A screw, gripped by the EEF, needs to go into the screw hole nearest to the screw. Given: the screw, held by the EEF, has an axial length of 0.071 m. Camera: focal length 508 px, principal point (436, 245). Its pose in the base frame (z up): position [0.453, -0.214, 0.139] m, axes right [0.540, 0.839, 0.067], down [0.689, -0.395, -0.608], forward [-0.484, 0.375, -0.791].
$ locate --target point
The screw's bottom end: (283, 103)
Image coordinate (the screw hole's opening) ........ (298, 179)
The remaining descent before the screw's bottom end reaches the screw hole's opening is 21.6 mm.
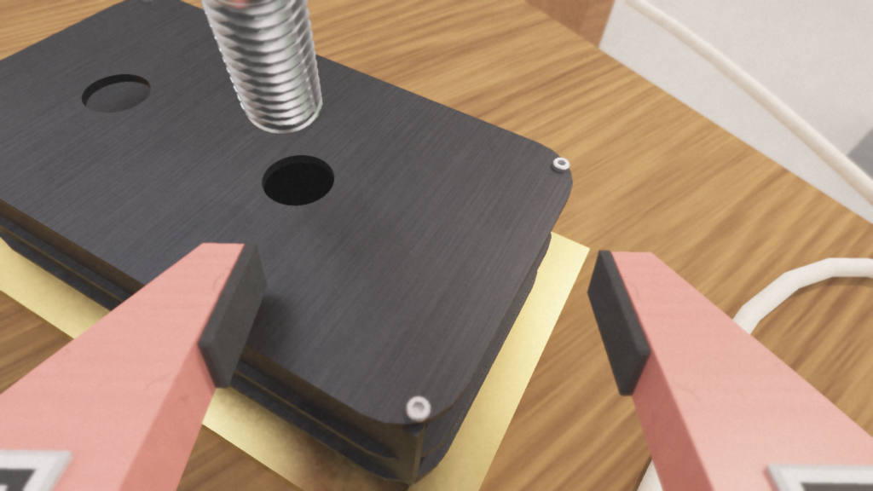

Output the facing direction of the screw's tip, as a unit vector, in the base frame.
[-0.28, 0.11, -0.95]

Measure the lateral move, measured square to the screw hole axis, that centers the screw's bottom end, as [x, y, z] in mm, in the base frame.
[0.2, -0.2, 0.0]

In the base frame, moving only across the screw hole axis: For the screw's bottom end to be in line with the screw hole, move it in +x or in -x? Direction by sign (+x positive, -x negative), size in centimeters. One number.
+0.02

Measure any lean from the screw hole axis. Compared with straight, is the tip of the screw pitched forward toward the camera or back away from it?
The tip is pitched back away from the camera.

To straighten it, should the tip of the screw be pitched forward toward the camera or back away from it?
The tip should be pitched forward toward the camera.

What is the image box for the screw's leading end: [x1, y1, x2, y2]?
[246, 74, 319, 133]

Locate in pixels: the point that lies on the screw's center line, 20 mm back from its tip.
(263, 31)

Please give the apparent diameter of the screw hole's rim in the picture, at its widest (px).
73 px

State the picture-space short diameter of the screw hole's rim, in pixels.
50 px

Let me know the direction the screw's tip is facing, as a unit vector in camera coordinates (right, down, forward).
[-0.12, 0.34, 0.93]

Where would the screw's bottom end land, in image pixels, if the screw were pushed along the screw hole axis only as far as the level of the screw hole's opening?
(298, 178)

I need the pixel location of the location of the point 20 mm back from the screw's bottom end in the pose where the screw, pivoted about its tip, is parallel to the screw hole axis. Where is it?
(263, 7)
